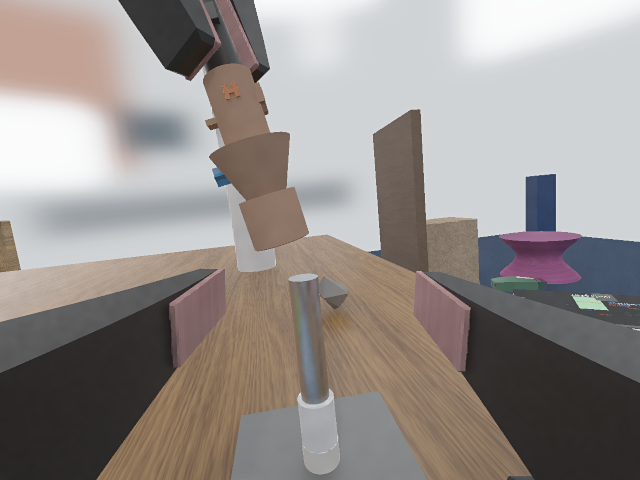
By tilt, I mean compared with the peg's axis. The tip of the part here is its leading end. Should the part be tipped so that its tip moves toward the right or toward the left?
Its tip should move toward the left.

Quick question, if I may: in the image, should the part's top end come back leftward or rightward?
It should come back 12° rightward.

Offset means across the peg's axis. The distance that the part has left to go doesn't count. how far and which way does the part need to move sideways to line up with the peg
6.4 mm right

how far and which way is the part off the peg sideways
6.4 mm left

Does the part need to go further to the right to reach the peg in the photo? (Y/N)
Y

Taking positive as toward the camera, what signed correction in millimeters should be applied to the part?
+4.9 mm

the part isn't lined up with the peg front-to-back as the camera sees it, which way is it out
back, away from the camera
